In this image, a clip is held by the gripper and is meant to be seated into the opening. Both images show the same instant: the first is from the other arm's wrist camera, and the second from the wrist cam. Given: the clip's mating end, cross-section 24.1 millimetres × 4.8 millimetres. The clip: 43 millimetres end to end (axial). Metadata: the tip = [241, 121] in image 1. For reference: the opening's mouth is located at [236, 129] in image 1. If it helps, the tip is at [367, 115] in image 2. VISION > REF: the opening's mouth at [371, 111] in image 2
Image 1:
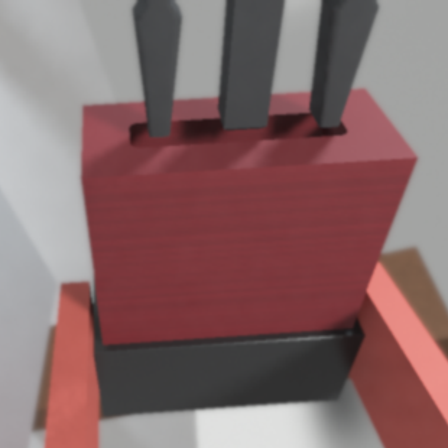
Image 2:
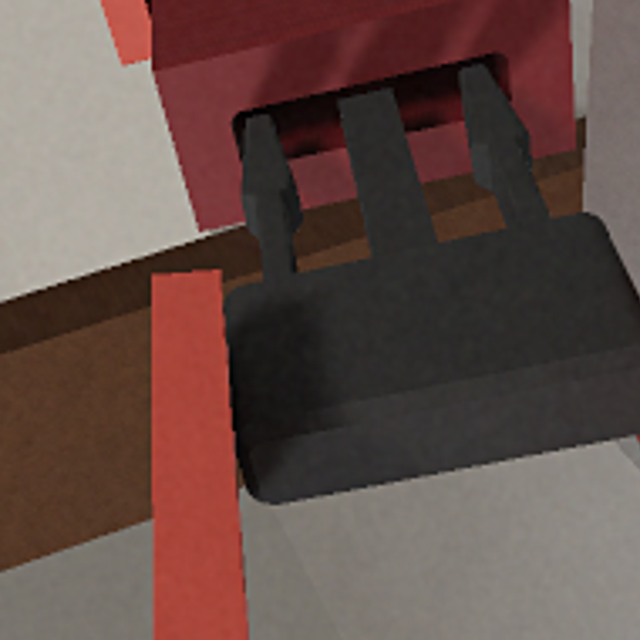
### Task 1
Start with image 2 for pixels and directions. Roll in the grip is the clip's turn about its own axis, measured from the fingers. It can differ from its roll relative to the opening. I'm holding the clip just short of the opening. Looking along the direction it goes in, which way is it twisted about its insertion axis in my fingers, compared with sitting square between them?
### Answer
Counterclockwise
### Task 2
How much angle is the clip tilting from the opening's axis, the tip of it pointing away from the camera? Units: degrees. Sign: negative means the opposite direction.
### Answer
0.0
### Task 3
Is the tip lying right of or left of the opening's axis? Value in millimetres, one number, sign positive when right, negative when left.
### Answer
-0.4
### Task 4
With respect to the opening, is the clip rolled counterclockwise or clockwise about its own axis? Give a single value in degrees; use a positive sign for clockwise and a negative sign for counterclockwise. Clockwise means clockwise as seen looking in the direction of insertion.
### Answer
0.0
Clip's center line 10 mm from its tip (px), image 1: [251, 25]
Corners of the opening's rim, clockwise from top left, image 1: [128, 123], [335, 110], [350, 135], [130, 148]
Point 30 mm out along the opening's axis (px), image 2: [425, 311]
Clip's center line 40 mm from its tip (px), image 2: [445, 409]
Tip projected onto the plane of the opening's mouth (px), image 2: [366, 109]
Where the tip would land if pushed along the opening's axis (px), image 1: [240, 130]
